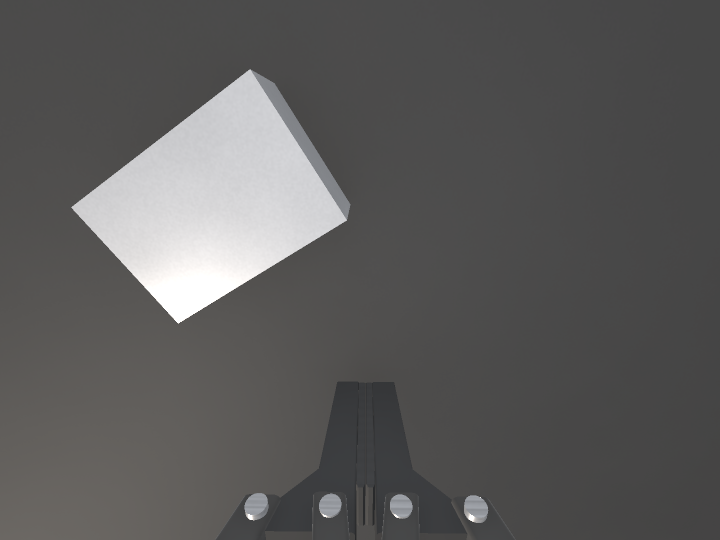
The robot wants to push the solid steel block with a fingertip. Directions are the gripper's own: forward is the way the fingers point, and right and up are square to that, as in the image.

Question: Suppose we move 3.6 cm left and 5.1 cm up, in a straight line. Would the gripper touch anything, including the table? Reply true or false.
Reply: true
